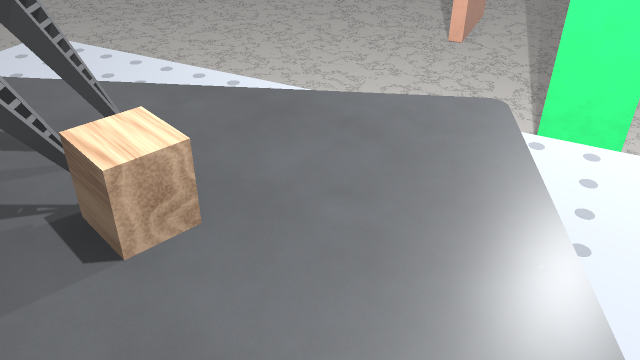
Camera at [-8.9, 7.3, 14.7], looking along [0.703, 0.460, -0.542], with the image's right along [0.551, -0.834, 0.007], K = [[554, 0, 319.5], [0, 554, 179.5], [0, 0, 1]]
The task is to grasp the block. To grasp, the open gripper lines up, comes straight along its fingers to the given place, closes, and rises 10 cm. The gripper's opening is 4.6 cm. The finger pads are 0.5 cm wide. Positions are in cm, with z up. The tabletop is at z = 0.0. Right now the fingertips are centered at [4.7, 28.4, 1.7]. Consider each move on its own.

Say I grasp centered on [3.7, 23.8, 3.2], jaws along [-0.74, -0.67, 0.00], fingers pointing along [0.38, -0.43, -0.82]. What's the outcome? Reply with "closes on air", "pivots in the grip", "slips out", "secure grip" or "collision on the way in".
collision on the way in

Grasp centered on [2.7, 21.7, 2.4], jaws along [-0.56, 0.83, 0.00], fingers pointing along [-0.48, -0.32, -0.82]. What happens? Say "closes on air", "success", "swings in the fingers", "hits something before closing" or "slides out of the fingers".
hits something before closing

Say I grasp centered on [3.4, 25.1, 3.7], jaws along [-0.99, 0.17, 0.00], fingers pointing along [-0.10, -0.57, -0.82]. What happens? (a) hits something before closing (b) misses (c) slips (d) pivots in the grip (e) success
e

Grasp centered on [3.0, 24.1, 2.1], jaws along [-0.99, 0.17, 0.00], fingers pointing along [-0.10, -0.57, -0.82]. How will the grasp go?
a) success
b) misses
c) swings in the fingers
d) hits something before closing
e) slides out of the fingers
a

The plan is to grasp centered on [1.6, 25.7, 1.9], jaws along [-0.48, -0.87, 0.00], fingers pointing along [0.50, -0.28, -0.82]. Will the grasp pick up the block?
No.

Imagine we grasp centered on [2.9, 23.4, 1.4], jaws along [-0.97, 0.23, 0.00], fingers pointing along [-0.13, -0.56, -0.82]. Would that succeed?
Yes.

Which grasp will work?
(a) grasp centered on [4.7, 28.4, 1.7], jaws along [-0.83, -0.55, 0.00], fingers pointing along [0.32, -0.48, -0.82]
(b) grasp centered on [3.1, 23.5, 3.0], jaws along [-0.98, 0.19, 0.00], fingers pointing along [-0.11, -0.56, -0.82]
(b)
